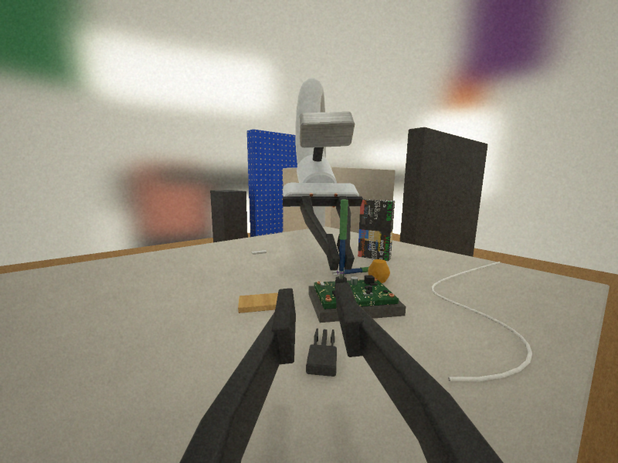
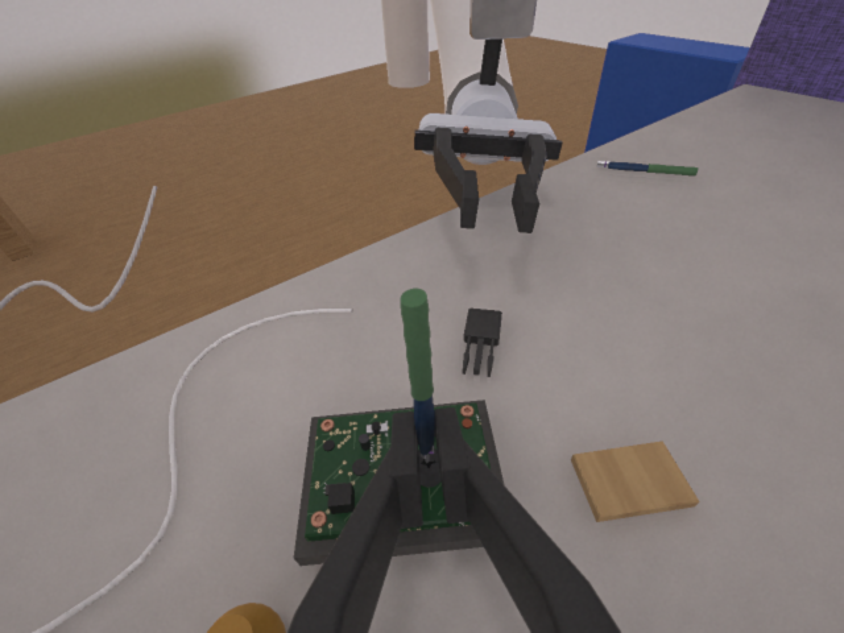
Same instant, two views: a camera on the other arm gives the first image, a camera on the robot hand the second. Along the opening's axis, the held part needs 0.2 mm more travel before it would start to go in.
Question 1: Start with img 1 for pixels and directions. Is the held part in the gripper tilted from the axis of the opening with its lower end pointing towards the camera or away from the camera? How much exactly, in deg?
1° away

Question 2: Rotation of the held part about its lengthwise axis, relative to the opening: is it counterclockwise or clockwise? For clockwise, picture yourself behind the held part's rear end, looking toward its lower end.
Clockwise
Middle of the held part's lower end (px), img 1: x=341, y=278
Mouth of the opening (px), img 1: x=341, y=278
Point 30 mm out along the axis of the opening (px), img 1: x=342, y=251
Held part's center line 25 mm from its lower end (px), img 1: x=342, y=256
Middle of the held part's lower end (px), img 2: x=428, y=457
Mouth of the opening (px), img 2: x=428, y=460
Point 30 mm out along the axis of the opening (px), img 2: x=424, y=419
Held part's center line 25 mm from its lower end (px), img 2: x=425, y=423
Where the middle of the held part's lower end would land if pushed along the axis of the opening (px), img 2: x=428, y=458
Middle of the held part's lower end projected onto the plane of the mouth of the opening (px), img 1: x=341, y=278

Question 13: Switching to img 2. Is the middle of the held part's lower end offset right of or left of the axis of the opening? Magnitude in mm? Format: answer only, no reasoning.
0.2 mm right

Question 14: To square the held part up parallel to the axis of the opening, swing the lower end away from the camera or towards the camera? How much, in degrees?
1° away
